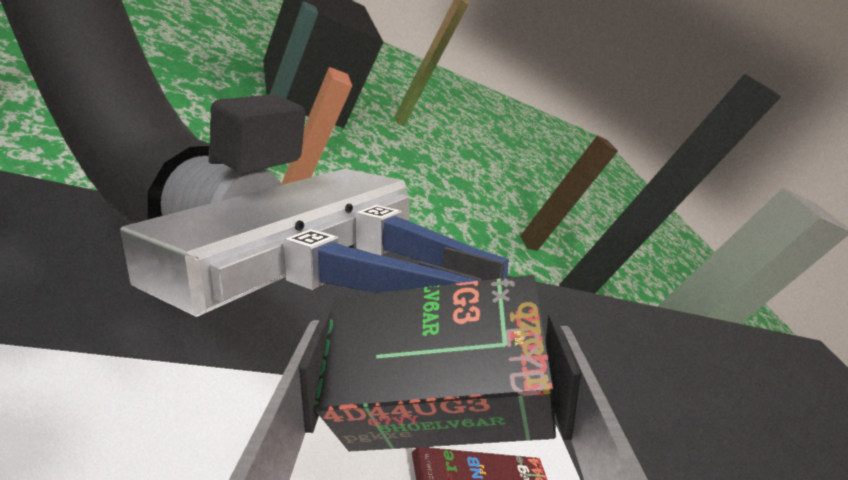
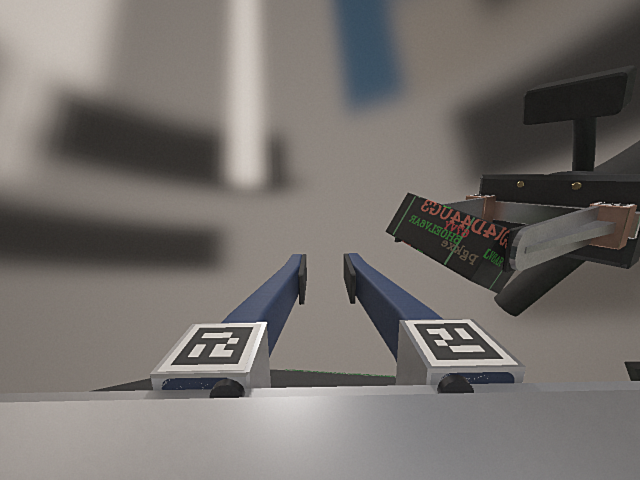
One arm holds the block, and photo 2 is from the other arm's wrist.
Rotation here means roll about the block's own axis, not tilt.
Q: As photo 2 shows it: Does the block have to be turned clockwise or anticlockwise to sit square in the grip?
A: Anticlockwise
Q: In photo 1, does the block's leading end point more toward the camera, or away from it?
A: Away
